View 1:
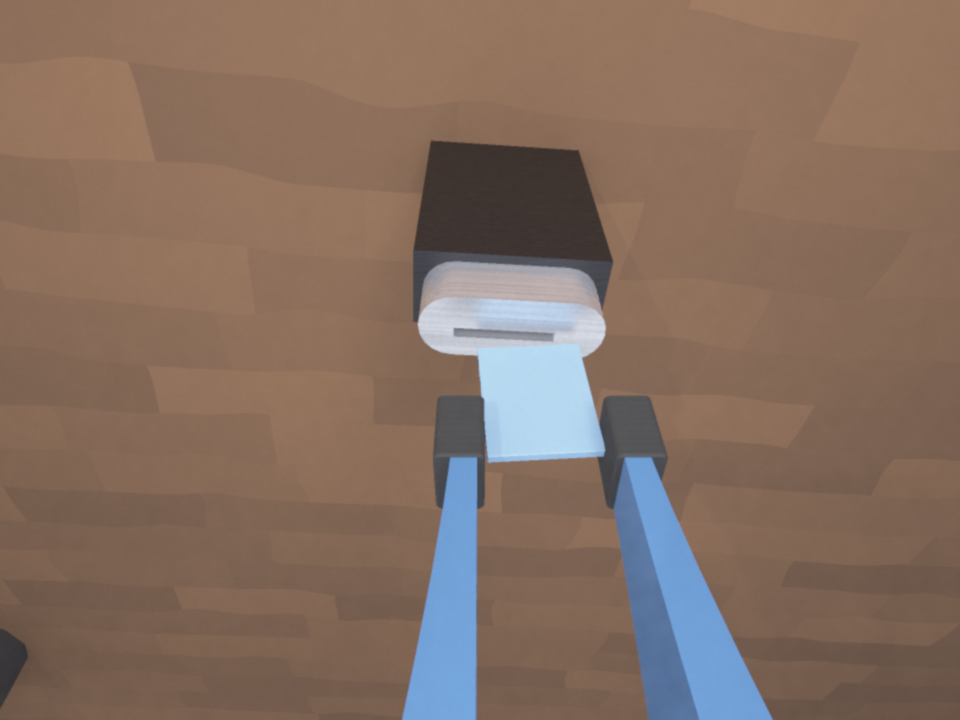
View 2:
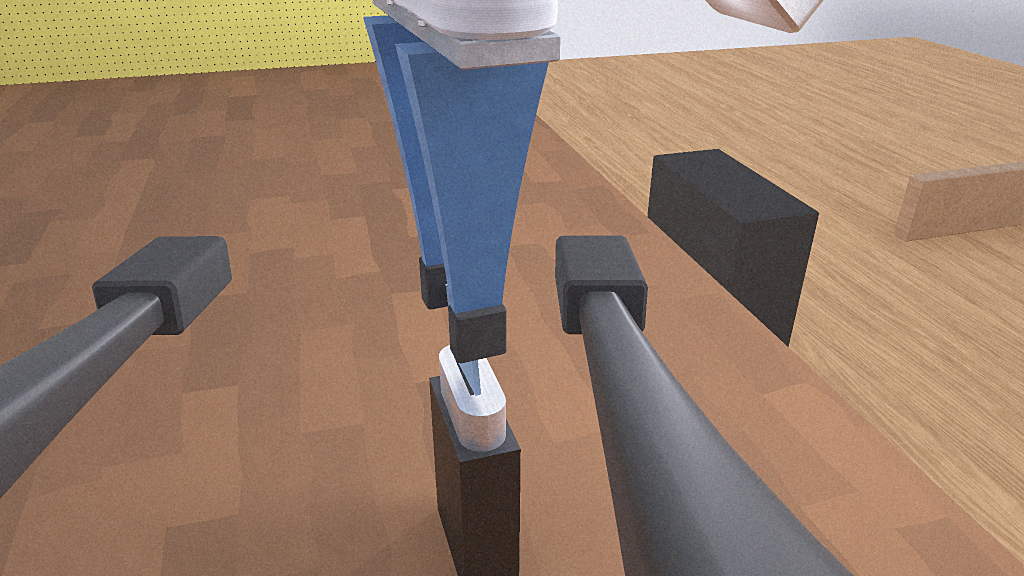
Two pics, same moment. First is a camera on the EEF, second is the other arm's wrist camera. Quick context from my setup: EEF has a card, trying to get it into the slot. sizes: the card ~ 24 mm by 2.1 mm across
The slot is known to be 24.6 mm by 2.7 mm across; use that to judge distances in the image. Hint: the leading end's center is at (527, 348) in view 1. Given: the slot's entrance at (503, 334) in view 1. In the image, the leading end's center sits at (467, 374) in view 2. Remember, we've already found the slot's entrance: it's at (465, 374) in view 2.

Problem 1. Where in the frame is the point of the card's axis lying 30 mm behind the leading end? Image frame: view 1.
(545, 448)

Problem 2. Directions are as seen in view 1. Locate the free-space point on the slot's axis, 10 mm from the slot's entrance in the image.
(505, 361)

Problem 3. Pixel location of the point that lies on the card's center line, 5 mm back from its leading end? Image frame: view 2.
(466, 363)

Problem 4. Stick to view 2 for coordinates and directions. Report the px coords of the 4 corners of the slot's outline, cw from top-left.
(453, 356), (460, 355), (477, 394), (470, 395)

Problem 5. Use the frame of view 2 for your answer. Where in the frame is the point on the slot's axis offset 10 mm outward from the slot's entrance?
(464, 352)

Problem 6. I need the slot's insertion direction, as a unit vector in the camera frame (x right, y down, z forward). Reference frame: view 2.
[0.00, 0.87, 0.50]

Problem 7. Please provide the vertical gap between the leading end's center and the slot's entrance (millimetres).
4.3 mm

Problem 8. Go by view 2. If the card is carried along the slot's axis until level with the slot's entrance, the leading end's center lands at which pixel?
(467, 383)

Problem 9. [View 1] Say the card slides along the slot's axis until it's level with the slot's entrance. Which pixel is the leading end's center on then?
(526, 337)

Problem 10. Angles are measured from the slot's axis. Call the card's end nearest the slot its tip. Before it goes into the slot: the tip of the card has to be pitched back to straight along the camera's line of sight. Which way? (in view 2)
Toward the lens

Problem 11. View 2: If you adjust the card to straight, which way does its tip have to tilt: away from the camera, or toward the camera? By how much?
Toward the camera, 5 degrees

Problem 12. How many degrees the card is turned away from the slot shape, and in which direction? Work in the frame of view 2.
4° counterclockwise

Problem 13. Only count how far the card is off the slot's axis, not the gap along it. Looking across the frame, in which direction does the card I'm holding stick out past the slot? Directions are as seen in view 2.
To the right.

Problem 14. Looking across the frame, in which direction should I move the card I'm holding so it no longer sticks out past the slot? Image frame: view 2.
To the left.

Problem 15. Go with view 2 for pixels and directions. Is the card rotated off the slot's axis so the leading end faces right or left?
right

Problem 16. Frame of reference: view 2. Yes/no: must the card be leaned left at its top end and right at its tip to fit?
no

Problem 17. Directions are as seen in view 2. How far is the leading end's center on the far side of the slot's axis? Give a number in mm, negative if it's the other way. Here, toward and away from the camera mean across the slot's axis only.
-5.6

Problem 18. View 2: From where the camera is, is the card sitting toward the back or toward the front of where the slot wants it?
front
